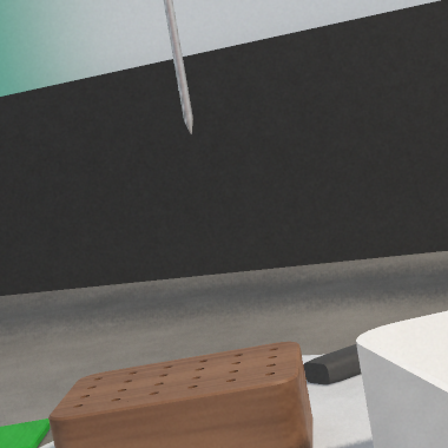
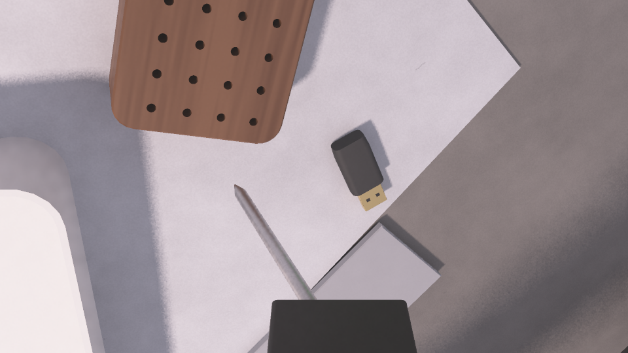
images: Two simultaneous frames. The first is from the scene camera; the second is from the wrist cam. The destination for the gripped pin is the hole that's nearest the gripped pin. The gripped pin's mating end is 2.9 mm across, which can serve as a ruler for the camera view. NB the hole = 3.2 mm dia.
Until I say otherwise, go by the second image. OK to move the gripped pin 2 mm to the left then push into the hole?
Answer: Not yet. That move goes the wrong way. Tilt the gripped pin's back end 4° to the left and 4° toward the viewer, pivoting on its tip. Shift the gripped pin 2 mm to the right. Then guide it straight in.
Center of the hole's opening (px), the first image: [233, 371]
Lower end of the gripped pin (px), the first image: [190, 133]
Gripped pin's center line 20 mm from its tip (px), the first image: [179, 69]
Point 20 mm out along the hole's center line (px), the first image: [222, 311]
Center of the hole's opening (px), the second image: [193, 79]
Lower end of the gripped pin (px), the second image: [235, 185]
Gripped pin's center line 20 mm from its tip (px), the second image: [263, 230]
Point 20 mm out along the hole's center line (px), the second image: [202, 99]
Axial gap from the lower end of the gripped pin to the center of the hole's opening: 77 mm
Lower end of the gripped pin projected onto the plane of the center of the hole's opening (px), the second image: [188, 81]
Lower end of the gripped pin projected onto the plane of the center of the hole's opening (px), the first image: [236, 372]
